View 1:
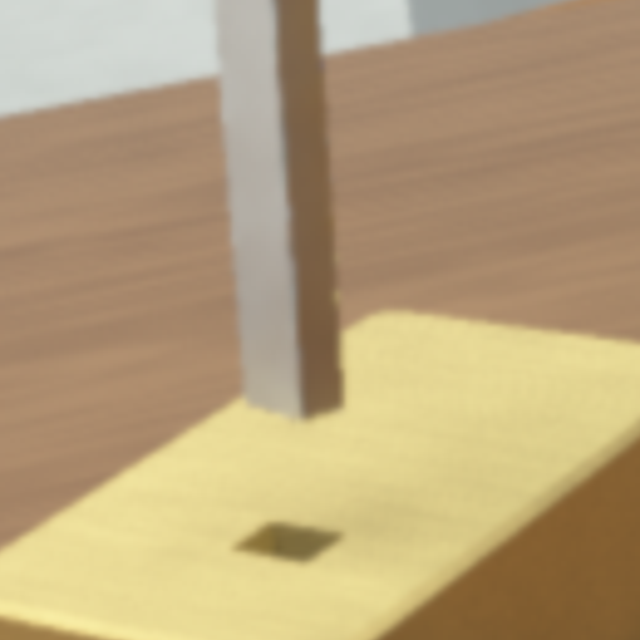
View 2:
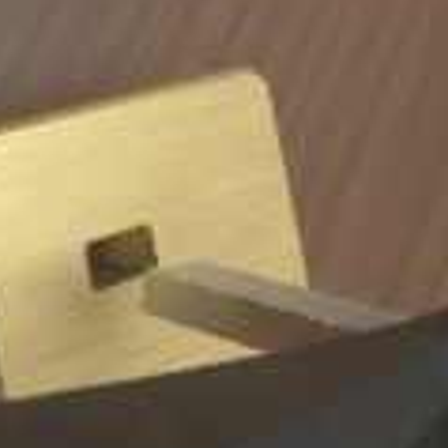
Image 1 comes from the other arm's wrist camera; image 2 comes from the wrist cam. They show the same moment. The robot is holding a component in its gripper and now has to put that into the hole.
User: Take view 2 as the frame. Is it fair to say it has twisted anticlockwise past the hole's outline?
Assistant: No

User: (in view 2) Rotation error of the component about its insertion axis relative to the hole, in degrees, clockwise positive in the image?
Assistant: +11

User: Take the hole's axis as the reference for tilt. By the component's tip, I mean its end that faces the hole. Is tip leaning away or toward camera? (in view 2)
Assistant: toward

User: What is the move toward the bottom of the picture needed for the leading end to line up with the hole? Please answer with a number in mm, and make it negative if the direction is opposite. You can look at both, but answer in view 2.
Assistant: -3.0

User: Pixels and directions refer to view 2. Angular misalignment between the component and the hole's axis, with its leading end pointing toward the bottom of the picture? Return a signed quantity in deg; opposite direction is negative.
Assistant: -7

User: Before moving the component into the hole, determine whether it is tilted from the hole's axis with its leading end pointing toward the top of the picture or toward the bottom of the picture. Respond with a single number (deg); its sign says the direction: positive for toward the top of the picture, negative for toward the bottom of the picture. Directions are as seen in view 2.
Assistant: 7
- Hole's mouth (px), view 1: (288, 541)
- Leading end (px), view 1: (295, 409)
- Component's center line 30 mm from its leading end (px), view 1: (270, 60)
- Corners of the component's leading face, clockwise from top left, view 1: (244, 407), (289, 393), (347, 410), (302, 425)
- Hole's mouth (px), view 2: (122, 256)
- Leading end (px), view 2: (172, 285)
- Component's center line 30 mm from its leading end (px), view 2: (330, 333)
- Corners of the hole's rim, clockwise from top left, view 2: (82, 244), (149, 221), (160, 269), (93, 293)
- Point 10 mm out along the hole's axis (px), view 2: (166, 259)
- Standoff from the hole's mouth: 11.7 mm
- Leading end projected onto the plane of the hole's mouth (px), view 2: (119, 281)
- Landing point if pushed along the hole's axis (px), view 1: (316, 530)

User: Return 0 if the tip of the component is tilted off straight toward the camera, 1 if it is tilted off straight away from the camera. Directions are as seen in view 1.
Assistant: 0

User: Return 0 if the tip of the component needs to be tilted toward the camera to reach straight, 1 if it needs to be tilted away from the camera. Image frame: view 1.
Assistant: 1
